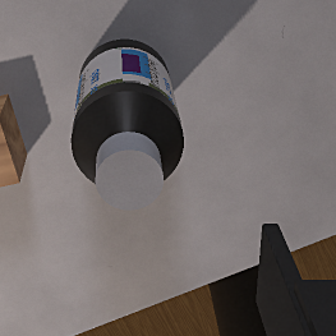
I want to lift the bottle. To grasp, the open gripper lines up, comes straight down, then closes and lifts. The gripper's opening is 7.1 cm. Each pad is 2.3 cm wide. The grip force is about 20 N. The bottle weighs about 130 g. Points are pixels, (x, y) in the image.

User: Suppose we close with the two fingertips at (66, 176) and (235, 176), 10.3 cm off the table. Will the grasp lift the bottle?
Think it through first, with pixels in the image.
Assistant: Way in: clear.
The fingers overlap it by 0.6 cm from their tips.
Width at the pads: 2.8 cm
Once gripped, the pads press on it head-on.
Weight: about 130 g
Center of mass: (126, 115), 0.2 cm horizontally from the middle of where it's gripped
The pads can hold that.
Answer: Yes
